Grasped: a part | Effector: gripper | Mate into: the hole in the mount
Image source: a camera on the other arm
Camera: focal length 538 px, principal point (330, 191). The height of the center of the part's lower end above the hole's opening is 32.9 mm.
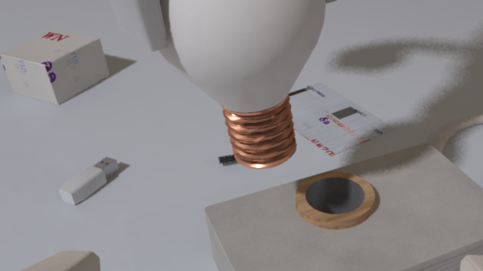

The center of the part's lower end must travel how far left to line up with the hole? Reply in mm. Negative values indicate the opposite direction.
-28.9
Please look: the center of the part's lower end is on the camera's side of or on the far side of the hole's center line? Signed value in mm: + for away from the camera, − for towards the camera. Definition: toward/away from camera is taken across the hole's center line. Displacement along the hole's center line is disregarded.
-11.6
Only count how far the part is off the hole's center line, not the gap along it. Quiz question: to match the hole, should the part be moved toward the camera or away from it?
Away from it
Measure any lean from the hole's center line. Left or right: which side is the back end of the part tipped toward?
Left
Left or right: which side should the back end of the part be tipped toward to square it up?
Right
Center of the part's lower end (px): (265, 151)
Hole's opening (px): (335, 194)
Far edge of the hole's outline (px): (333, 177)
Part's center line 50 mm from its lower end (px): (241, 32)
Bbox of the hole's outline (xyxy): [305, 177, 364, 214]
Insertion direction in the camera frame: [0.00, 0.79, 0.62]
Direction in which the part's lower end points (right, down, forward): [0.09, 0.77, 0.63]
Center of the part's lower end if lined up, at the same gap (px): (335, 133)
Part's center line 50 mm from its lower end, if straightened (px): (255, 30)
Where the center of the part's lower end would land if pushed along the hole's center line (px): (271, 213)
